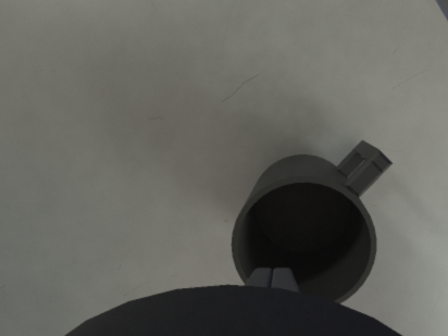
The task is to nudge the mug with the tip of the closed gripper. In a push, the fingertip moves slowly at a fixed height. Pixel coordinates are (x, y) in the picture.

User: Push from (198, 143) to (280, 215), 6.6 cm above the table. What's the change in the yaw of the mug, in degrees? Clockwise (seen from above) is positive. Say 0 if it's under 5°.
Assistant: -6
